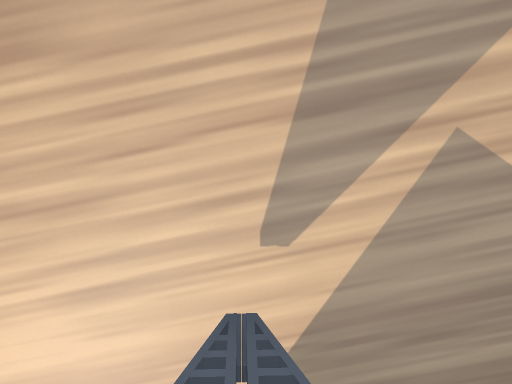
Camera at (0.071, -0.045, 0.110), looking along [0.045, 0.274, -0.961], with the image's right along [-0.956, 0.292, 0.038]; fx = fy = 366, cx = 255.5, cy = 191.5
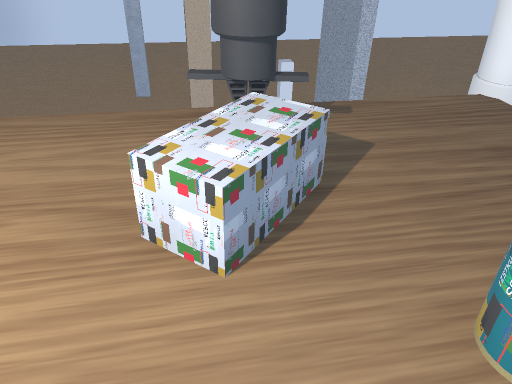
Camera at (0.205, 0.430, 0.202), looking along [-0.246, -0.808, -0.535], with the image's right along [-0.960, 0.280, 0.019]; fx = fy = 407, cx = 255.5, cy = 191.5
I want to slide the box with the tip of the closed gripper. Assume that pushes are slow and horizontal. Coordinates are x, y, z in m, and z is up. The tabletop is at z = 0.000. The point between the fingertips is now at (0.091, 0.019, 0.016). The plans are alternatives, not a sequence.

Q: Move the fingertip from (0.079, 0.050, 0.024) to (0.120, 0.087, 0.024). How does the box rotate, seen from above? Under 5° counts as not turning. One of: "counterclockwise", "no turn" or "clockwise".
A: counterclockwise

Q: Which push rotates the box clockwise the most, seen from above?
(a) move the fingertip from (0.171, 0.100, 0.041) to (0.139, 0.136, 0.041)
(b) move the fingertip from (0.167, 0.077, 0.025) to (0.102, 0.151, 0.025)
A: (b)
